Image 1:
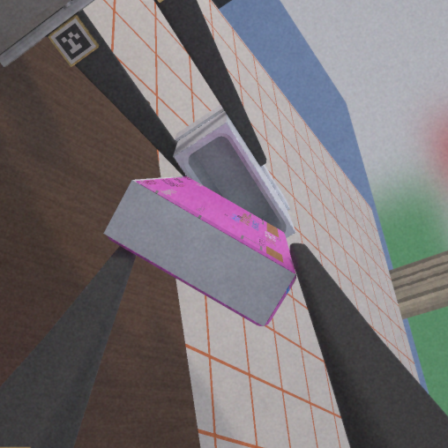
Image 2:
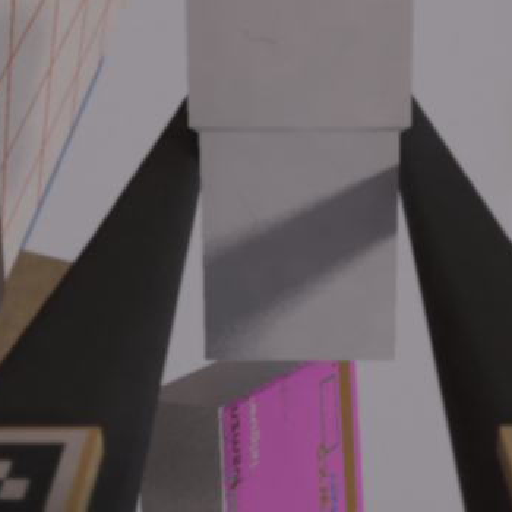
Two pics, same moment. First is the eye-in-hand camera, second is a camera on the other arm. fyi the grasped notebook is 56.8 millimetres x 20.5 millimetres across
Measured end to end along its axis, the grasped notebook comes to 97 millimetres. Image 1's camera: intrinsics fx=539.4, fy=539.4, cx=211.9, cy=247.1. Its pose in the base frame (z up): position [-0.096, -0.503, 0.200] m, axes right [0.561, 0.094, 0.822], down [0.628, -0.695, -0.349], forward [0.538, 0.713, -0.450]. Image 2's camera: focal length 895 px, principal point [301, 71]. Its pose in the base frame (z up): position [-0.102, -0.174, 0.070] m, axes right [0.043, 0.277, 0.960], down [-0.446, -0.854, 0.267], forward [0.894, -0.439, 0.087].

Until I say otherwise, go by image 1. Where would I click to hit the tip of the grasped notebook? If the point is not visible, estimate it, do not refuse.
[225, 222]
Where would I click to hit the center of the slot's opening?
[236, 195]
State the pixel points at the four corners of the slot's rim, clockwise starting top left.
[184, 159], [224, 133], [285, 230], [247, 252]
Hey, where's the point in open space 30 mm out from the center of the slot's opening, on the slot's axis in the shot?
[238, 214]
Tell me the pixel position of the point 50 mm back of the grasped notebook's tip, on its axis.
[215, 235]
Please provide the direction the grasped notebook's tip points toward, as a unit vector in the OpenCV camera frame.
[0.10, -0.14, 0.98]
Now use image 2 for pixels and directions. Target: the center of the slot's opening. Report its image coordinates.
[299, 276]
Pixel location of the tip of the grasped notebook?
[257, 363]
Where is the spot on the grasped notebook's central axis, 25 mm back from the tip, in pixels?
[263, 485]
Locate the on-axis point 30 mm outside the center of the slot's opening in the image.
[300, 410]
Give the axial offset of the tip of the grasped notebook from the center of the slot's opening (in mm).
21 mm
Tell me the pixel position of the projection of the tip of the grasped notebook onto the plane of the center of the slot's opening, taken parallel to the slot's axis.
[256, 270]
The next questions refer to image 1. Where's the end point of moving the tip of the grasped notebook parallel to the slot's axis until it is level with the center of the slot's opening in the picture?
[224, 209]
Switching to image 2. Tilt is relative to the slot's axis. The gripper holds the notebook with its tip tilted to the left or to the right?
The tip is tilted to the left.
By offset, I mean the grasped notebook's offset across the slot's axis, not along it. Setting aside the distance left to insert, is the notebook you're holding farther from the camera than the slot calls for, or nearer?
Farther
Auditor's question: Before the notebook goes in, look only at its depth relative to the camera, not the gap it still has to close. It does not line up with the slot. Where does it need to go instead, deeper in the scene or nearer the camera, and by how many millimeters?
Nearer the camera, 3 mm
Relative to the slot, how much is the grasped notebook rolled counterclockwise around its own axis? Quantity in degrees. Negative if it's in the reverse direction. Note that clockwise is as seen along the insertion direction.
+28
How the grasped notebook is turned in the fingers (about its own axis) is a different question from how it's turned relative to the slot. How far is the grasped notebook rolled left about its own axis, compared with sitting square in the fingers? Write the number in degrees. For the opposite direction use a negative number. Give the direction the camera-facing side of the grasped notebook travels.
-29
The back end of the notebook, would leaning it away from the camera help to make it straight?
Yes
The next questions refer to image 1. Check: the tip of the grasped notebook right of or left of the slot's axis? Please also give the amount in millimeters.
left, 7 mm
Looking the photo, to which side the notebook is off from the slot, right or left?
Left
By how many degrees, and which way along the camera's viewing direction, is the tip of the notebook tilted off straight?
14° away from the camera
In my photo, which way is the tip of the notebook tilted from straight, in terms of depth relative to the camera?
Away from the camera
